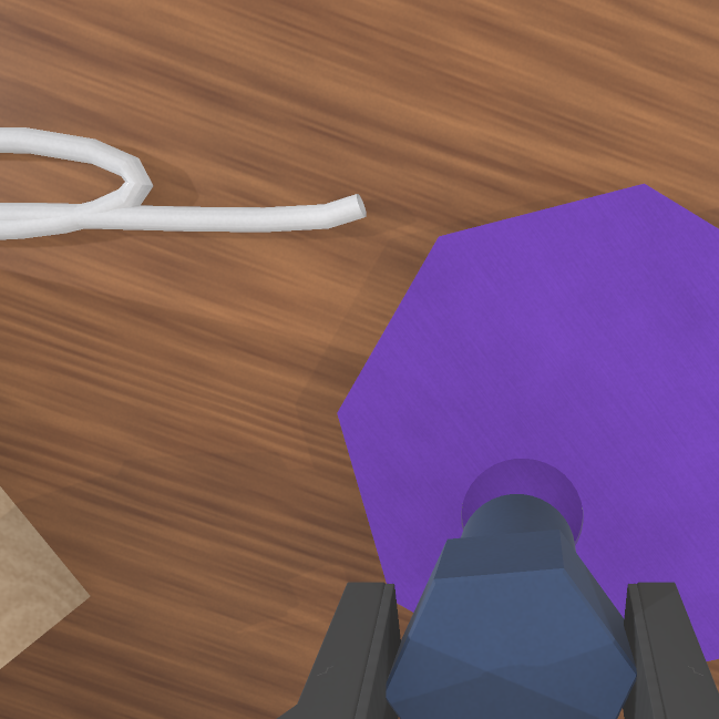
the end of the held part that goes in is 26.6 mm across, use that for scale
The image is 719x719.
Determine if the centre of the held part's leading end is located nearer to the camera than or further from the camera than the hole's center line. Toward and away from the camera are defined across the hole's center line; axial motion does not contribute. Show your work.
Tip at (517, 550), hole at (522, 517)
Gap along the axis ≈ 13.7 mm
Pushed straight in, it lands at (517, 525)
Its miss has a component of 7.9 px further from the camera
Scale that way ≈ 3.83 px/mm
Offset = 7.9 / 3.83 = 2.1 mm
So: Further

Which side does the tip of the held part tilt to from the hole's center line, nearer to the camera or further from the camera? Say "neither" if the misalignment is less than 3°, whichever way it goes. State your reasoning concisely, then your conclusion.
If it were straight, the held part would be seen about 26° from end-on
It's seen about 22° from end-on
Its tail end leans 26 - 22 = 4° nearer to the camera, so its tip points further from the camera
So: Further

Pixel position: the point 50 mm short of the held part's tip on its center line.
(509, 683)

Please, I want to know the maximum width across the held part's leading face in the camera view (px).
116 px

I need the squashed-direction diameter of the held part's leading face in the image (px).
112 px

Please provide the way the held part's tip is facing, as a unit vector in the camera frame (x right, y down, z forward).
[0.02, -0.05, 1.00]

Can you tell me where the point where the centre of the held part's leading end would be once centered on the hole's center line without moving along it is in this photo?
(522, 542)

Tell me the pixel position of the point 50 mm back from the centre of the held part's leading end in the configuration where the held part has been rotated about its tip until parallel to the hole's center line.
(514, 701)

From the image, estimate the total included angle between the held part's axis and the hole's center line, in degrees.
4°
